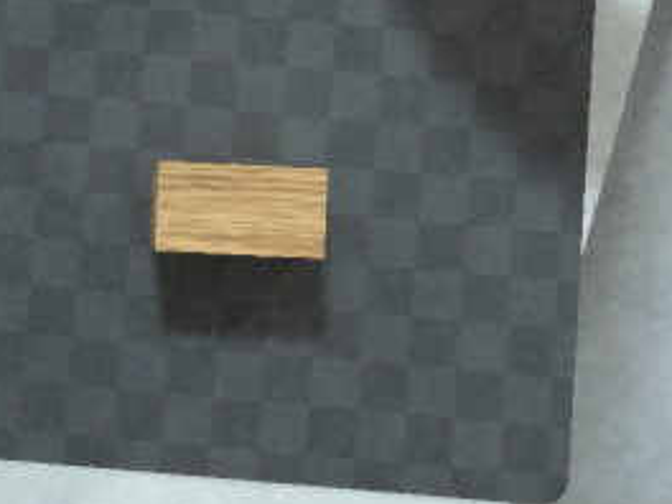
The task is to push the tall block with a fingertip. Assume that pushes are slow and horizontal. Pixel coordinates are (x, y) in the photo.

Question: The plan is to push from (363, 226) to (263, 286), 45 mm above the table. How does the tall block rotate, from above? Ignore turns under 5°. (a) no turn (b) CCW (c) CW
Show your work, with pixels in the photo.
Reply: In the photo, it goes mostly left.
The center of mass is at (234, 208).
The push's line passes below the center of mass.
Pushing left, below the center of mass, turns it clockwise.
Answer: c
